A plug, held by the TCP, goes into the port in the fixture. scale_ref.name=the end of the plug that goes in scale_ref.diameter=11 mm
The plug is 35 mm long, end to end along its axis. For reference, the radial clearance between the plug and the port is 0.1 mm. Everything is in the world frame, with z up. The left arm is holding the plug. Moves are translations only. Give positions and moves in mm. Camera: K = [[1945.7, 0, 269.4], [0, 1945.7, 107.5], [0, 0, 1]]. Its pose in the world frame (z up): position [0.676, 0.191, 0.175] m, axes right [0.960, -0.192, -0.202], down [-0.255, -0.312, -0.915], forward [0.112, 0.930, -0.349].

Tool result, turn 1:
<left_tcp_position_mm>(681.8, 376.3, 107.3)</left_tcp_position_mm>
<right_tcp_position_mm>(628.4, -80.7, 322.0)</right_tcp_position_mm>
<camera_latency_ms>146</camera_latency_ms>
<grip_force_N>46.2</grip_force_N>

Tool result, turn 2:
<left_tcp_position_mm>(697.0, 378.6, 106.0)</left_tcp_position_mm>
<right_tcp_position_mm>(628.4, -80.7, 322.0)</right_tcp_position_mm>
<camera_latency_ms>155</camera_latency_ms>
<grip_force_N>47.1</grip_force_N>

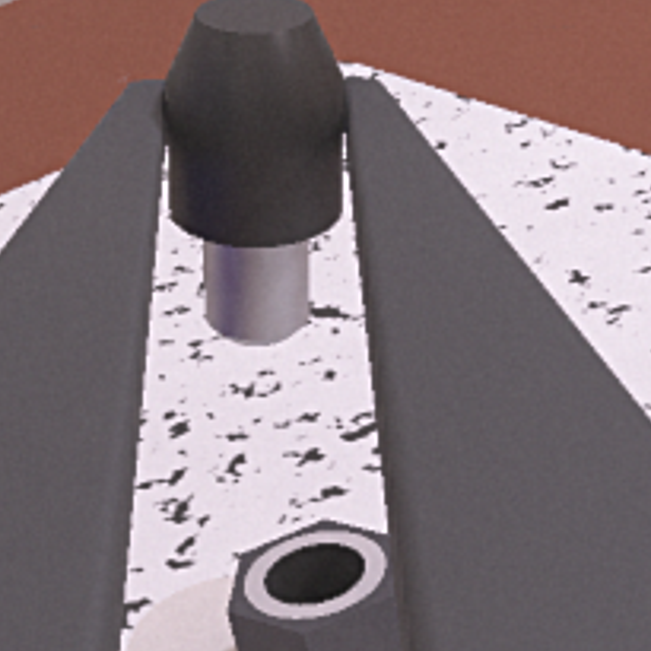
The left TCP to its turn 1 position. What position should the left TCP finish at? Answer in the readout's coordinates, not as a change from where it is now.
(681.8, 376.3, 107.3)
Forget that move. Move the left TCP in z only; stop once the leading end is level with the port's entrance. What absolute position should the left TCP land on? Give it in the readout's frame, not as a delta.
(697.0, 378.6, 78.1)
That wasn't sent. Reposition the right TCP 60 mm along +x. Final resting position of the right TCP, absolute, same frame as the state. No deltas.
(688.4, -80.7, 322.0)
